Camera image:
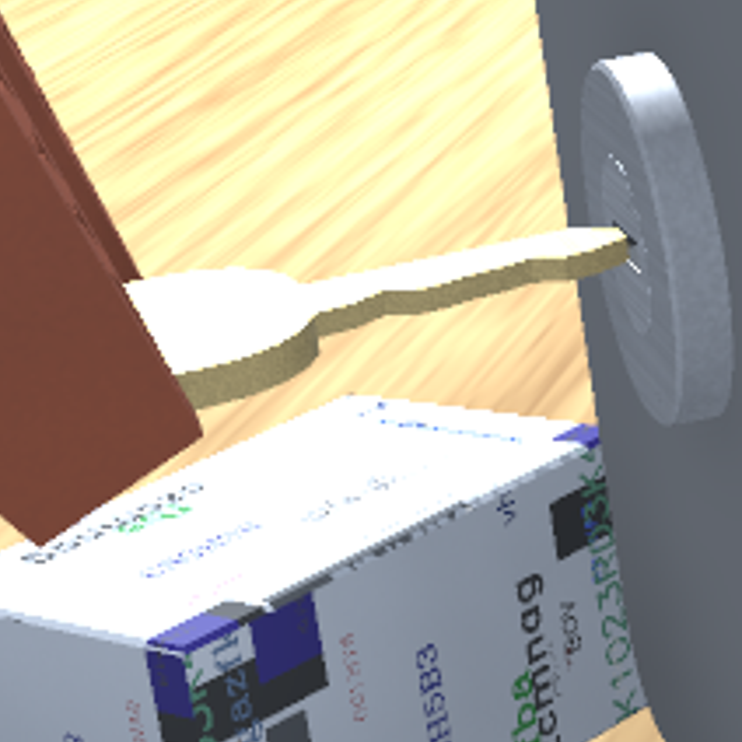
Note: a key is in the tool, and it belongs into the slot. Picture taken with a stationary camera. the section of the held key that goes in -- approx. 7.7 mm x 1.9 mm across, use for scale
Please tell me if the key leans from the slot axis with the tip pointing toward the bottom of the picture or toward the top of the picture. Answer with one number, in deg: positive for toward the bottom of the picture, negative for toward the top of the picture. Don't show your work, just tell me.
-1
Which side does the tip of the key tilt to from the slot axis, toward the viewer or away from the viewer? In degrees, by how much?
Away, 2°
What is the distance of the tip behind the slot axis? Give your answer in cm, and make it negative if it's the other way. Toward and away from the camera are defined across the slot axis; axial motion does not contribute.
-0.01
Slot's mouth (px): x=626, y=245
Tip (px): x=624, y=244
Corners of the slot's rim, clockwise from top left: x=612, y=218, x=636, y=242, x=641, y=273, x=616, y=249
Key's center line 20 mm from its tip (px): x=366, y=300
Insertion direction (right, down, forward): [0.97, -0.19, 0.17]
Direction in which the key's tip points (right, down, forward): [0.96, -0.21, 0.20]
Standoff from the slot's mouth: 0.02 cm
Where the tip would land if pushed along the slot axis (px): x=626, y=244
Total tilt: 2°
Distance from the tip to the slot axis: 0.01 cm
